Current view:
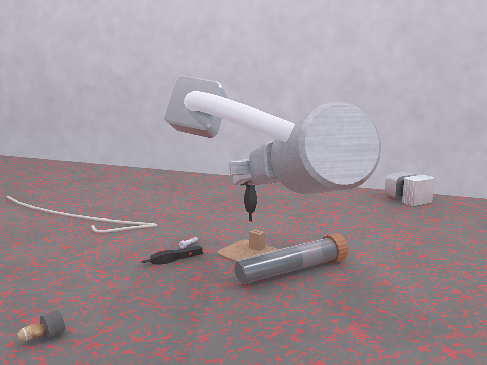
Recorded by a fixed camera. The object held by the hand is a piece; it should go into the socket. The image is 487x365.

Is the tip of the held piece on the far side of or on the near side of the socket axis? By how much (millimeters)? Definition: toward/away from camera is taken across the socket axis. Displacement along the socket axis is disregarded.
Can't tell exactly from this view: probably between 1.0 mm to the far side and 15.0 mm to the far side. A closer look or another angle would help.
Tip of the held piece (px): [250, 220]
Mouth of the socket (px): [257, 231]
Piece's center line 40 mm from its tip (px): [250, 187]
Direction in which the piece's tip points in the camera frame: [0.00, 0.97, 0.25]
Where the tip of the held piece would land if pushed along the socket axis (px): [250, 228]
